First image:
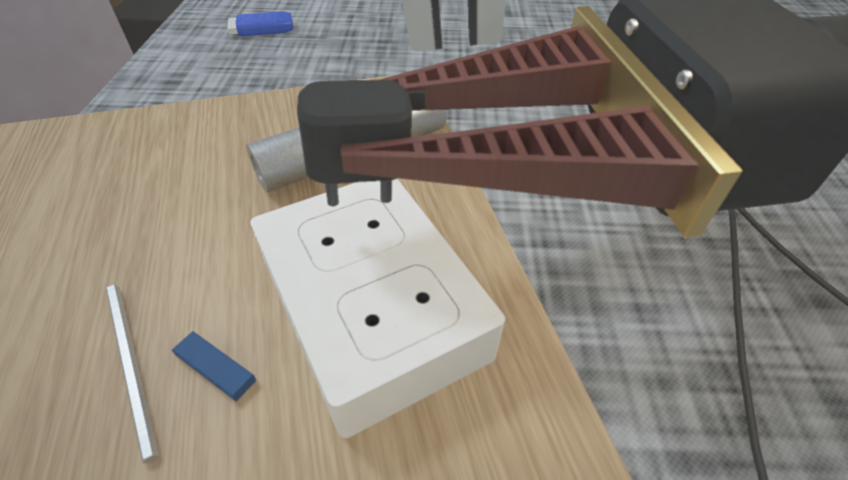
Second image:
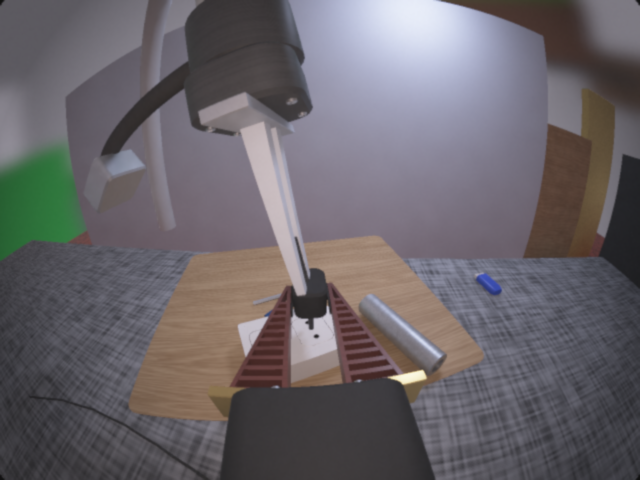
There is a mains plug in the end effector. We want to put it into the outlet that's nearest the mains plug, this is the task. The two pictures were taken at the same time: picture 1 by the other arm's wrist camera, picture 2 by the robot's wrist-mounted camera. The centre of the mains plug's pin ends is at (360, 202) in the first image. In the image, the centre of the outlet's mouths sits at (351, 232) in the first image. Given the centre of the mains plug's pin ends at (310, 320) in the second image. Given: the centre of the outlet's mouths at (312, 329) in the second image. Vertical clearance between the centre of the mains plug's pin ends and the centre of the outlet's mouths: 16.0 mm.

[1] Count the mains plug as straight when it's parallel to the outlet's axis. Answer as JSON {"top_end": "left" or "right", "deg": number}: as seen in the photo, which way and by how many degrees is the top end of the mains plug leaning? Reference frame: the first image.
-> {"top_end": "right", "deg": 3}

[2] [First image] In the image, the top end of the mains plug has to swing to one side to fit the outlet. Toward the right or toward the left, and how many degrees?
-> Toward the left, 3°

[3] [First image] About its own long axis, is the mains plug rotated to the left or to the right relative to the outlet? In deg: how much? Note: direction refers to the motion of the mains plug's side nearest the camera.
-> Left, 20°
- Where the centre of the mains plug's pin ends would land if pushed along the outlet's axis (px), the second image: (311, 333)

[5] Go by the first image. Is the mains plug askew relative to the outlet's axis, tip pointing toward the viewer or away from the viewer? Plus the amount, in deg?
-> Toward, 1°
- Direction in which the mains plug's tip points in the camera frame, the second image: [0.00, 0.88, 0.47]
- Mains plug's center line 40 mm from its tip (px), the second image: (309, 282)
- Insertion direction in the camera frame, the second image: [0.03, 0.91, 0.42]
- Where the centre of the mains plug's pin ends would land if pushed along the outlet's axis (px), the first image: (363, 232)
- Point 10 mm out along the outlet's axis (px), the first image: (348, 214)
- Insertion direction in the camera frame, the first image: [-0.01, 0.67, 0.74]
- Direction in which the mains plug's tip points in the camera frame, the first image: [-0.06, 0.70, 0.71]
